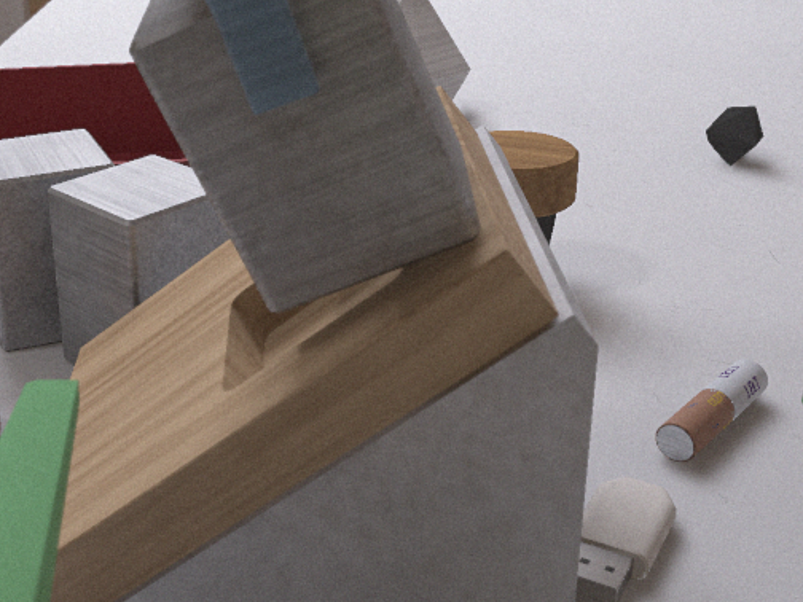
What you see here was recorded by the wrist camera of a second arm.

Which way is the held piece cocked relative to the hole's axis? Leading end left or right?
left
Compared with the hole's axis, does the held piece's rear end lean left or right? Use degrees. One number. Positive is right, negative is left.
12.0
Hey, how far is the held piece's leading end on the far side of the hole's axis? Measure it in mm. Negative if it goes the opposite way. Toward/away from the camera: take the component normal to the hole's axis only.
-12.0
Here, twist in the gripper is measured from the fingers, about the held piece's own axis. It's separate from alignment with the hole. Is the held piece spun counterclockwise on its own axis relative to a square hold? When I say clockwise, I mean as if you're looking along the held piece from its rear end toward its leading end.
no
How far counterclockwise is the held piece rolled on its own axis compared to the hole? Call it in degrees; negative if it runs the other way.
-3.7
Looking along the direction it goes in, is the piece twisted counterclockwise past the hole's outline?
No.
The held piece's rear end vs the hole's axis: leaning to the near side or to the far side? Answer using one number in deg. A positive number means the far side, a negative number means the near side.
-6.6
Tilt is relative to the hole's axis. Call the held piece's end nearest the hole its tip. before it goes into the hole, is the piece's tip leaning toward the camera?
no
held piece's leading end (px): (371, 228)
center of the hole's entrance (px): (309, 286)
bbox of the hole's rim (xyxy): [221, 186, 406, 397]
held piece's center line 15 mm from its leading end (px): (339, 162)
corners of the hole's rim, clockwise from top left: (231, 298), (389, 186), (406, 270), (221, 397)
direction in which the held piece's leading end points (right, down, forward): [0.45, 0.81, 0.38]
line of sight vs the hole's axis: 69.9°
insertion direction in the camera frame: [0.64, 0.73, 0.26]
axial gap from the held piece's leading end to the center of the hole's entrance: 5.3 mm
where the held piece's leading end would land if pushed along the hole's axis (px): (388, 249)
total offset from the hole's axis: 20.3 mm
